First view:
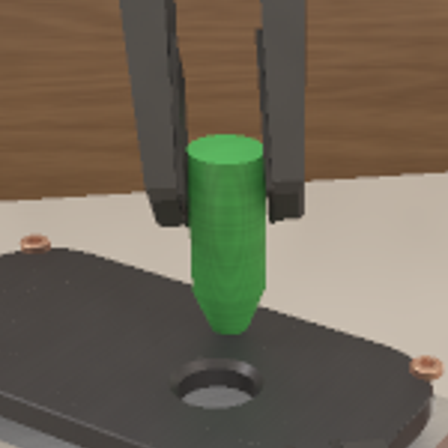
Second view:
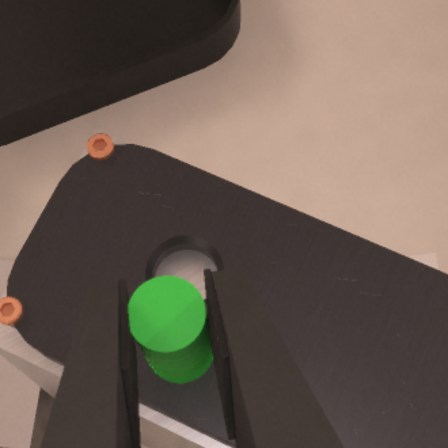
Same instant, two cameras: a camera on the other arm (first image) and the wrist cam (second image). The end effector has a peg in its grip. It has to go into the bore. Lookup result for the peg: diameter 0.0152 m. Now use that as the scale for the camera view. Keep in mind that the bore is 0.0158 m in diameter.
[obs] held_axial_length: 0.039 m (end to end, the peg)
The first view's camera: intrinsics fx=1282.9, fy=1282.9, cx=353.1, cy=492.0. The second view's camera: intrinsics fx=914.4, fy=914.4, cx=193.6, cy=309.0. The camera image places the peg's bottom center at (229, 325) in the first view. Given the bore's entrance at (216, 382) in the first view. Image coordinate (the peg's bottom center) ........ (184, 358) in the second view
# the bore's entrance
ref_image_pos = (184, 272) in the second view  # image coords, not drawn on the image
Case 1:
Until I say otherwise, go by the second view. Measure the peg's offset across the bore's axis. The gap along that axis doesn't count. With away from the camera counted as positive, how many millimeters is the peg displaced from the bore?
-20.5 mm
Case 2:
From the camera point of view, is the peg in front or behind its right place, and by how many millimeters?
In front, 20.5 mm
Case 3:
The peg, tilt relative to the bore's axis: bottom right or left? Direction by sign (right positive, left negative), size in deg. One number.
0
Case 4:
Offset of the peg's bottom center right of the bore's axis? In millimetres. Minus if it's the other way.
-6.4
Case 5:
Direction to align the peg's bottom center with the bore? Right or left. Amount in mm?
6.4 mm right
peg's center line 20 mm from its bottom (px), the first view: (227, 239)
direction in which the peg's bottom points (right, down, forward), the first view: [-0.04, 0.80, 0.59]
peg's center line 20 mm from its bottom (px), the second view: (175, 337)
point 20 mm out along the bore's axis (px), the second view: (176, 243)
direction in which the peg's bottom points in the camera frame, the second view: [0.08, 0.27, 0.96]
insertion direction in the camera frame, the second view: [0.08, 0.27, 0.96]
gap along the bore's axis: 1.0 mm
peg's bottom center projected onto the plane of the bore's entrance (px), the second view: (184, 359)
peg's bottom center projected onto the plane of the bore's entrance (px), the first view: (229, 329)
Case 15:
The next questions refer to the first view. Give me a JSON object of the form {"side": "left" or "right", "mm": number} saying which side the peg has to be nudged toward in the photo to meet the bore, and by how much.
{"side": "left", "mm": 2.9}
